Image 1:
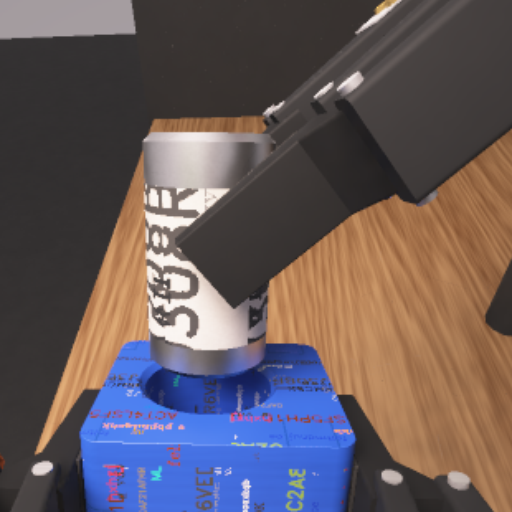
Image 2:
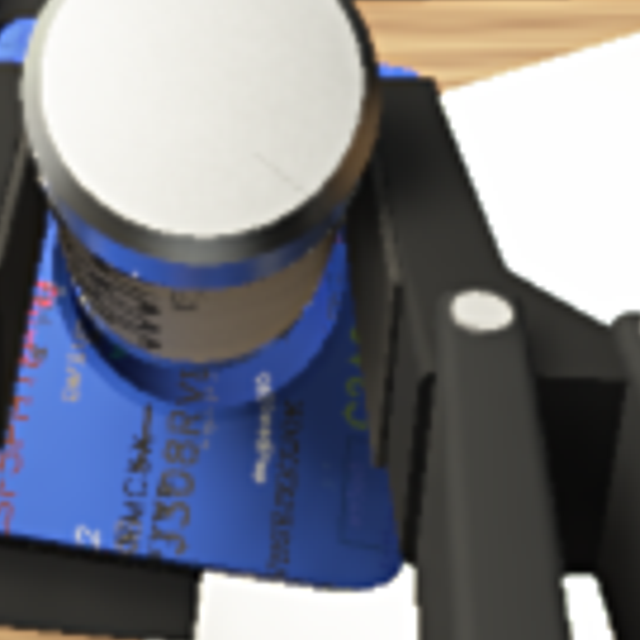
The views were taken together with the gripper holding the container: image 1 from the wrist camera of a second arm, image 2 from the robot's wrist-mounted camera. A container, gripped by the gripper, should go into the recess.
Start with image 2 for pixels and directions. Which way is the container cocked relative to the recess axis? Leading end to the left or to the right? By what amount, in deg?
0°
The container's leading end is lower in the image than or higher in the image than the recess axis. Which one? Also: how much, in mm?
0.6 mm higher
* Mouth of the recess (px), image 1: (208, 379)
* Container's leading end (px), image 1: (207, 356)
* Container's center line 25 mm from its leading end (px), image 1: (208, 272)
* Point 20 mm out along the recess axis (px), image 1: (209, 315)
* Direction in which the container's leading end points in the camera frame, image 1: [-0.01, 0.95, 0.32]
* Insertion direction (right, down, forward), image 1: [-0.02, 0.95, 0.32]
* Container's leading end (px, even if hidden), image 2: (196, 237)
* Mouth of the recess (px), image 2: (205, 257)
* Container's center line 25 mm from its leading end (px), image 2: (197, 183)
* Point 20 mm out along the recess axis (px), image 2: (208, 218)
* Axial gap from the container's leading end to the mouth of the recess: 8.0 mm
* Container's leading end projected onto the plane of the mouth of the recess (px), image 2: (195, 252)
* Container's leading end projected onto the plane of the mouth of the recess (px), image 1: (207, 381)
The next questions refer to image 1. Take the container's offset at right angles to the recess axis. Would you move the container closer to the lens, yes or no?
No
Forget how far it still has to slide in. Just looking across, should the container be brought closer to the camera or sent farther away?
farther away
